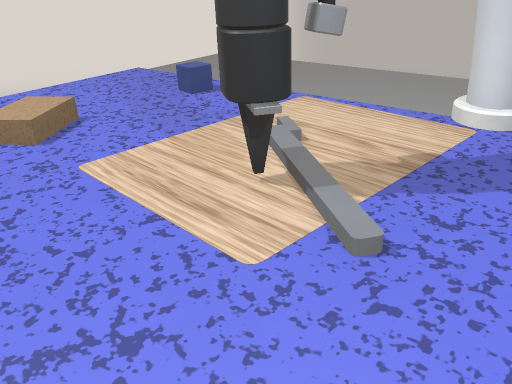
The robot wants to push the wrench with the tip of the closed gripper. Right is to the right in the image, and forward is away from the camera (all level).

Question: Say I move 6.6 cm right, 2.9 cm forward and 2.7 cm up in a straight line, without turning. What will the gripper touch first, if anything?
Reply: Nothing
